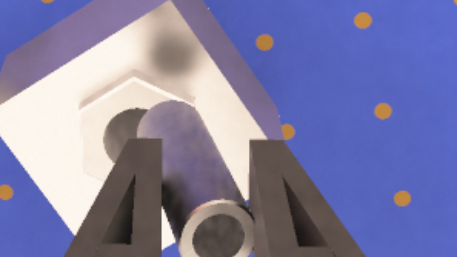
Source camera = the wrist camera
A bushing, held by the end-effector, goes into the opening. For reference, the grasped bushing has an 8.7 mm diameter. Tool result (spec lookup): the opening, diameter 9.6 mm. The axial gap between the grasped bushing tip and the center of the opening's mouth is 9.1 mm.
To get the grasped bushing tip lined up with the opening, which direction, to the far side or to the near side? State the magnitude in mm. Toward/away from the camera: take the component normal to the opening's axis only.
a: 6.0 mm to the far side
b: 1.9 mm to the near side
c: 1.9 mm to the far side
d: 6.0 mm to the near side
a
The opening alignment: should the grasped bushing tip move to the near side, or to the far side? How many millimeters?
6.0 mm to the far side
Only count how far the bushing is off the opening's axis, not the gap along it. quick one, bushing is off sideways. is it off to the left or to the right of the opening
to the right
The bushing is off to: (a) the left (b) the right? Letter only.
b
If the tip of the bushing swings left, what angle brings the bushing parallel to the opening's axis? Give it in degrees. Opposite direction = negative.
-12
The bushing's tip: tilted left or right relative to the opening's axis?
left
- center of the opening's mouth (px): (138, 140)
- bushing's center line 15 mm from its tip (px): (197, 191)
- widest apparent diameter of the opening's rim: 70 px
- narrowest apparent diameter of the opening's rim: 64 px
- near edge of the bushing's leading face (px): (171, 100)
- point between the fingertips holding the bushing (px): (205, 174)
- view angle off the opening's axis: 27°
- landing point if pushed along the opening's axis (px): (170, 100)
